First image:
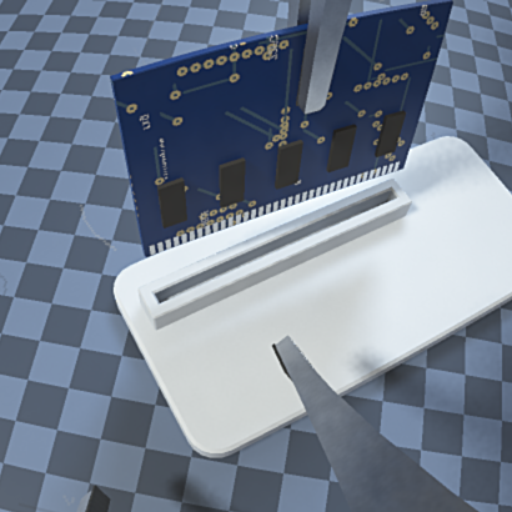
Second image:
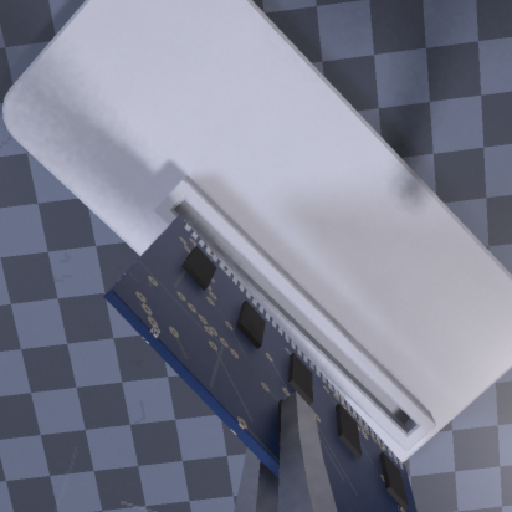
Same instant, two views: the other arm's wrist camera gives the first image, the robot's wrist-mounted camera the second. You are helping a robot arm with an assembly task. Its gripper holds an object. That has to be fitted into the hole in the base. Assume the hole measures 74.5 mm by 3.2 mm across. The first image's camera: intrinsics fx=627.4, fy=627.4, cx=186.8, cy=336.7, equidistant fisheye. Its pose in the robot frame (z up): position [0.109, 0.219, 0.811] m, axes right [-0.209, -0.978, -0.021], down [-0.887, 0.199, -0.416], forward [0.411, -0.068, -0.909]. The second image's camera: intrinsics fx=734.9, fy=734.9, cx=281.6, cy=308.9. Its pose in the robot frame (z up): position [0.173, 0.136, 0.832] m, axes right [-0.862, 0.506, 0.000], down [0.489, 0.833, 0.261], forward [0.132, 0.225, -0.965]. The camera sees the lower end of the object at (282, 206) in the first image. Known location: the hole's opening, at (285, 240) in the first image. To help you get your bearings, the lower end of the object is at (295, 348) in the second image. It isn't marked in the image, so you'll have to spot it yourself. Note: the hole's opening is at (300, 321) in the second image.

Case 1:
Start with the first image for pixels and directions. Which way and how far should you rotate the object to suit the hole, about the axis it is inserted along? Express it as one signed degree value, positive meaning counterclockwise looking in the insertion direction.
+5°
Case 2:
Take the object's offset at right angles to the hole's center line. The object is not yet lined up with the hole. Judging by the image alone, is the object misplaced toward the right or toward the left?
Toward the left
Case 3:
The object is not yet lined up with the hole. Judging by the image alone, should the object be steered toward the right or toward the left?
Toward the right
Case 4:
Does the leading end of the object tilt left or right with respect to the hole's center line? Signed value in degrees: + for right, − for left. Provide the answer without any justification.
2
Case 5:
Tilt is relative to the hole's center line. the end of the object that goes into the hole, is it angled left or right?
right
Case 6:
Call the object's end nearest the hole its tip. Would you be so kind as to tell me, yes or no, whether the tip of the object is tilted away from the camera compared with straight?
No
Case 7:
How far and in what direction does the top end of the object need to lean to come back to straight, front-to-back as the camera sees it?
2° toward the camera
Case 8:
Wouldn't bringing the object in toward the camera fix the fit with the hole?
Yes
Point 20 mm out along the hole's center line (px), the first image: (294, 194)
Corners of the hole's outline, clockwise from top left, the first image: (154, 292), (391, 188), (397, 196), (159, 302)
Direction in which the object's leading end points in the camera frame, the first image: [0.05, 0.45, 0.89]
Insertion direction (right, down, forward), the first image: [0.02, 0.42, 0.91]
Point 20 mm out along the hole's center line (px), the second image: (302, 349)
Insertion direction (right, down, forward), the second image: [0.00, -0.26, 0.97]
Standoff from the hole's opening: 0.0121 m
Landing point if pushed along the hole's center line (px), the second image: (294, 332)
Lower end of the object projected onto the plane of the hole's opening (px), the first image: (277, 233)
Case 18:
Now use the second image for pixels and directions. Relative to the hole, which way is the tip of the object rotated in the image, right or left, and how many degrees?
Right, 2 degrees
